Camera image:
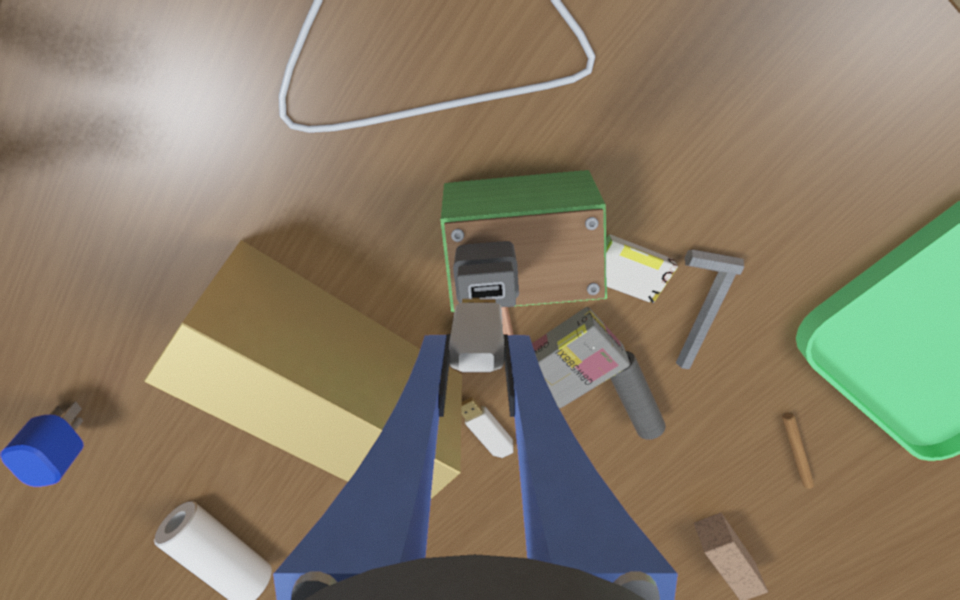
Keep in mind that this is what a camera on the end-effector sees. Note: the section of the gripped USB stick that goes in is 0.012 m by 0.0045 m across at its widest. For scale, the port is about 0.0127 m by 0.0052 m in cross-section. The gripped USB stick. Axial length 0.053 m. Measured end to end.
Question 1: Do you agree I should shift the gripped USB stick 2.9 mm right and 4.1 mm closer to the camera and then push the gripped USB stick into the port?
Not yet. That move goes the wrong way. Swing the gripped USB stick's back end 3.9° farther from the camera, pivoting on its tip. Turn it 5.2° counterclockwise, as seen from its back end. Move the gripped USB stick 2.9 mm right and 4.1 mm farther from the camera. Then slide it straight in.
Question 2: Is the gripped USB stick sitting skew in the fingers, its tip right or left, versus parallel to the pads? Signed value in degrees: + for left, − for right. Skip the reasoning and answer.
-0.9
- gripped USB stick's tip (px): (479, 304)
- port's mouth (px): (486, 291)
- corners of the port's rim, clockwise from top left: (470, 286), (502, 283), (503, 296), (471, 298)
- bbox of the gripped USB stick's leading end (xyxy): [462, 298, 495, 310]
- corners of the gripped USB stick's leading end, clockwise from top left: (462, 298), (495, 298), (495, 310), (462, 310)
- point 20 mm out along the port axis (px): (487, 310)
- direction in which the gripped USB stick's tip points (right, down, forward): [0.02, -0.30, 0.96]
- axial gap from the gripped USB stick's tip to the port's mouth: 24.4 mm
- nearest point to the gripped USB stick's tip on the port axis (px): (487, 314)
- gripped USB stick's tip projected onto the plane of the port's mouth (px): (479, 281)
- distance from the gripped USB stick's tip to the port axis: 5.0 mm
